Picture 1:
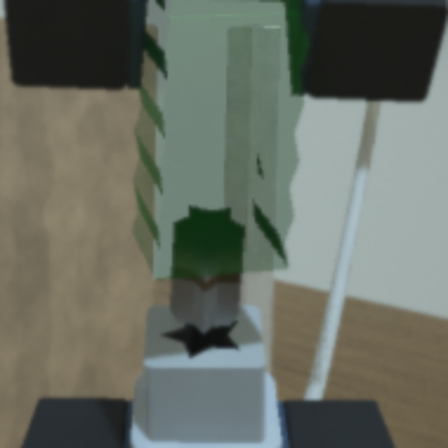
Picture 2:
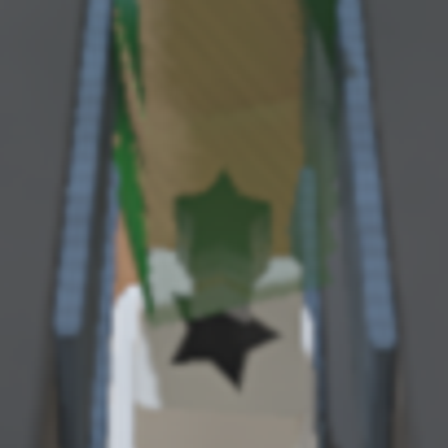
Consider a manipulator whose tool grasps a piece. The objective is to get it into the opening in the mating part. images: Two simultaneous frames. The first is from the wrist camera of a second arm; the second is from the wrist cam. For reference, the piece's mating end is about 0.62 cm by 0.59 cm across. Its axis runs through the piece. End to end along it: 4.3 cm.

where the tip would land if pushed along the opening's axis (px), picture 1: [204, 344]
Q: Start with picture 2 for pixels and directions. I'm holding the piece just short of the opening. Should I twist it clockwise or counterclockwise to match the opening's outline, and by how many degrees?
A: Clockwise, 16 degrees.
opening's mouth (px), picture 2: [220, 331]
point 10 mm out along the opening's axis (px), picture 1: [201, 240]
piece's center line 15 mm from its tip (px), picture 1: [212, 169]
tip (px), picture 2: [222, 288]
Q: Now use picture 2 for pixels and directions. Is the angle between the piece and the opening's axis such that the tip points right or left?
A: right
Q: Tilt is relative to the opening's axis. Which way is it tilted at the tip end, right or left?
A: right
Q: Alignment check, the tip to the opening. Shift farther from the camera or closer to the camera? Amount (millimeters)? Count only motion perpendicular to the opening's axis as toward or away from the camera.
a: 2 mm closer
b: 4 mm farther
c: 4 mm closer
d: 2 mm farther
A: a
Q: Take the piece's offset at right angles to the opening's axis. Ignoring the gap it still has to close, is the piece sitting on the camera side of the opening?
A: No
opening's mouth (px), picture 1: [203, 335]
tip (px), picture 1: [203, 318]
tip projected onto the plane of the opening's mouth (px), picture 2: [219, 307]
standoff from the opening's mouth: 3 mm
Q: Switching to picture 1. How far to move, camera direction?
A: 2 mm away from the camera.
